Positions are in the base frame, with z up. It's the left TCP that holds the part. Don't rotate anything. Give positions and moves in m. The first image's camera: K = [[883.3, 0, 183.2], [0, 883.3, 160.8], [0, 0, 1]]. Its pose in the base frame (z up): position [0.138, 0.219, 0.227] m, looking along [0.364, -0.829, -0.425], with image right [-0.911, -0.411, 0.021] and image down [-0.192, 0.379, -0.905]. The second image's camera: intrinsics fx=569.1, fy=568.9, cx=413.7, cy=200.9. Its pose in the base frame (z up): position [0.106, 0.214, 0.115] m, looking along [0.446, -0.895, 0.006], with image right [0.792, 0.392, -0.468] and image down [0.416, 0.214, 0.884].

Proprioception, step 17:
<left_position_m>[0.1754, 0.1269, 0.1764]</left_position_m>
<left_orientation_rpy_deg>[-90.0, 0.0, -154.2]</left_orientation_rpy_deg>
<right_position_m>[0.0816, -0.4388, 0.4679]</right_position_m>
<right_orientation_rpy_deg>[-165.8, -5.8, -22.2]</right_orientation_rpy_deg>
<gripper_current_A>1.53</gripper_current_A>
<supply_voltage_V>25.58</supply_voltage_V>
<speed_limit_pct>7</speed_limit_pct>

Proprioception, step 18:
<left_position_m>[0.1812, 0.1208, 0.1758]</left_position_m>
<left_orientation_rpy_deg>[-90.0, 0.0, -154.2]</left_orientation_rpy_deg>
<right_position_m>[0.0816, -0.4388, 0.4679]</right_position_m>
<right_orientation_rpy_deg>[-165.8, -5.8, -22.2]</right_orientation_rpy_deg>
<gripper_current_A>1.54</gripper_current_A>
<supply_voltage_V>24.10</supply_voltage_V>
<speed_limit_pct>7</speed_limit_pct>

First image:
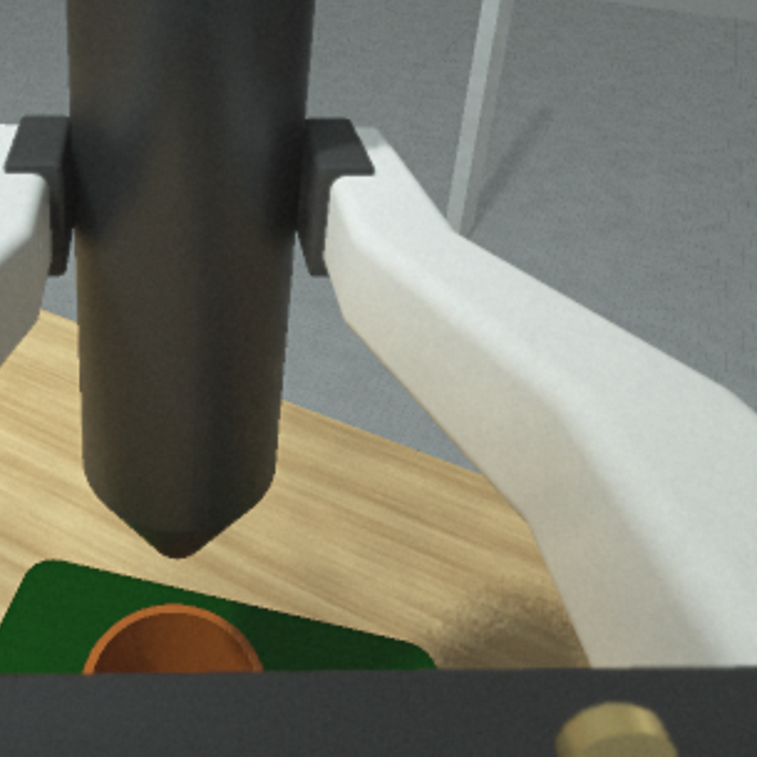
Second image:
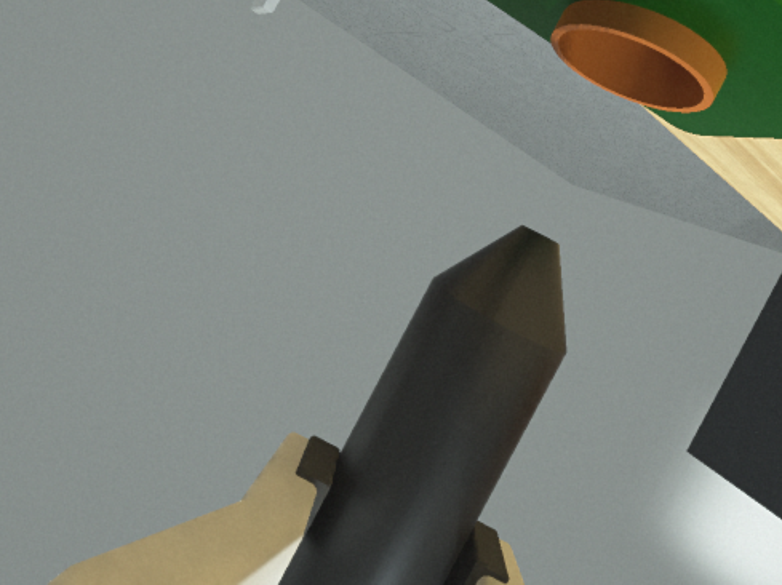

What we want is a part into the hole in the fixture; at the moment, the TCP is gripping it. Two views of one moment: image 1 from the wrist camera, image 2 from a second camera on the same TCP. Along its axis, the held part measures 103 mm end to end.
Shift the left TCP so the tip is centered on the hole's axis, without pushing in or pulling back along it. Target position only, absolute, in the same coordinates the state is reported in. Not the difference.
[0.1812, 0.1208, 0.1758]
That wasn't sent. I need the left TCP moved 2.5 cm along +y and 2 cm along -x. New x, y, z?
[0.1612, 0.1458, 0.1758]
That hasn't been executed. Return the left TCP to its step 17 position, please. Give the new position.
[0.1754, 0.1269, 0.1764]
